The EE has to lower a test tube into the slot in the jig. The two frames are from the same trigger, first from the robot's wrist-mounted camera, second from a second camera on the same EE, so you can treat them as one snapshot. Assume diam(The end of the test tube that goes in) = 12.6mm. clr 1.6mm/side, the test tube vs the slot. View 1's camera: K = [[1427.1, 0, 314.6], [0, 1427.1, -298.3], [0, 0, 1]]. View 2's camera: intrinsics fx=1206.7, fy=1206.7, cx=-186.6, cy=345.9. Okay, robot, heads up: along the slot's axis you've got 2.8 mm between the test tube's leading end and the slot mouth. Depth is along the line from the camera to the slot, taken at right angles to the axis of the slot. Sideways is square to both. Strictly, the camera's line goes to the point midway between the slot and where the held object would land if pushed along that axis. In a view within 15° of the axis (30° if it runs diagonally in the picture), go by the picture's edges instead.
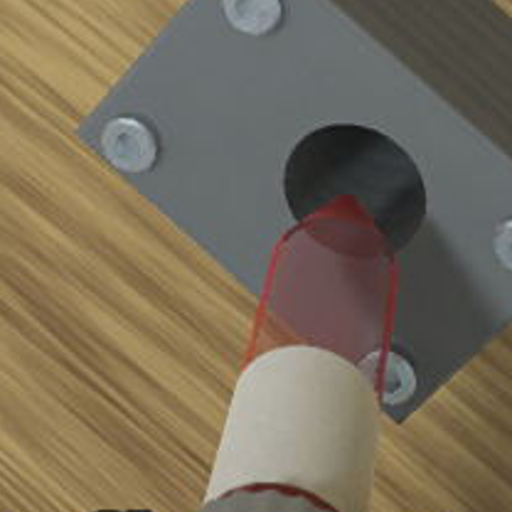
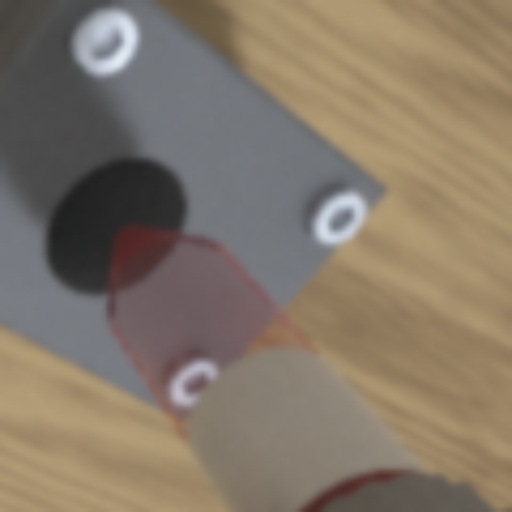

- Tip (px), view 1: [347, 207]
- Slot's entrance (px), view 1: [354, 191]
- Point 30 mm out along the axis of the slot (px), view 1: [271, 373]
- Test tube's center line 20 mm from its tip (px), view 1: [322, 332]
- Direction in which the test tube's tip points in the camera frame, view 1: [0.14, -0.23, 0.96]
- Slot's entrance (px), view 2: [116, 228]
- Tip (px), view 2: [129, 240]
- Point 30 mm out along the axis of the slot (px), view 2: [286, 394]
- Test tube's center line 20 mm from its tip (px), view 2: [211, 346]
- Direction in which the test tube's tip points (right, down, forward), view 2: [-0.13, -0.53, 0.84]
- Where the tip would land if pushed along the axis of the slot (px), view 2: [116, 227]
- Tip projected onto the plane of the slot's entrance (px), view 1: [353, 192]
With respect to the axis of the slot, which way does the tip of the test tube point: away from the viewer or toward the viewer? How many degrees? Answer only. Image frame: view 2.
6° away
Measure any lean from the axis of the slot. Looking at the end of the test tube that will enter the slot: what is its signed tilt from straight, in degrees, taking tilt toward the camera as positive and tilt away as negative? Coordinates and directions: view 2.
-6°
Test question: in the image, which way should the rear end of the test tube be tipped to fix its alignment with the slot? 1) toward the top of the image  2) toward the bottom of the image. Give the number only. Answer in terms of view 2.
1
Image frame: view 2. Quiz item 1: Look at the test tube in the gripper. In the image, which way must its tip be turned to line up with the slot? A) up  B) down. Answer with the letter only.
B
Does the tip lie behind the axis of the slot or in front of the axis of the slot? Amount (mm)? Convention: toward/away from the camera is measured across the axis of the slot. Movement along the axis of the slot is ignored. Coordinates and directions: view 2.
0.1 mm in front
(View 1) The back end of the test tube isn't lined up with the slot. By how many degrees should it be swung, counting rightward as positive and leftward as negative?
-7°
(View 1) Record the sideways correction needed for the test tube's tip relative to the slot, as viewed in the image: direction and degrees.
Right, 7°
